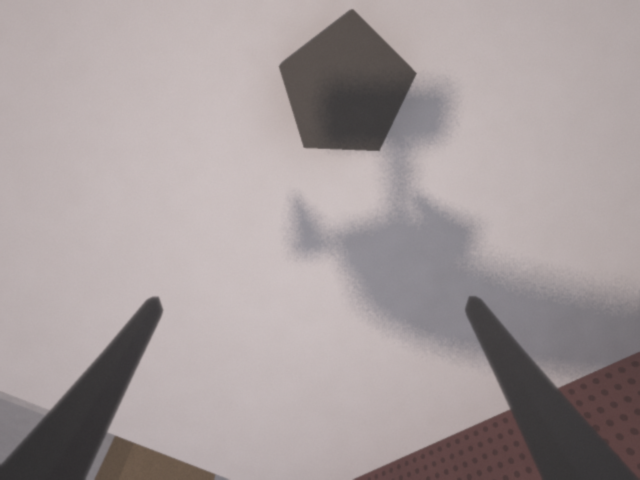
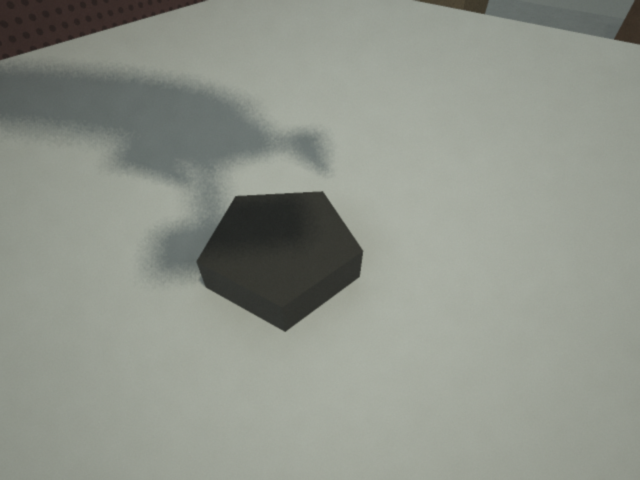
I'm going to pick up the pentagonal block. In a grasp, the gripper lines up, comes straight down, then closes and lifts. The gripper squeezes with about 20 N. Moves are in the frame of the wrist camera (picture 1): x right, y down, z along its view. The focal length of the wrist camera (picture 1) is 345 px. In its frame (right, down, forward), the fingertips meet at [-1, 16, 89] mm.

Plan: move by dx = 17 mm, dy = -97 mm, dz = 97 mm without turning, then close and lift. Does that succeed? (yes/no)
no

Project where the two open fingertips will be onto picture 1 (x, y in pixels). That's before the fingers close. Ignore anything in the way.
[276, 90] and [422, 90]

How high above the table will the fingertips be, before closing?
23 mm
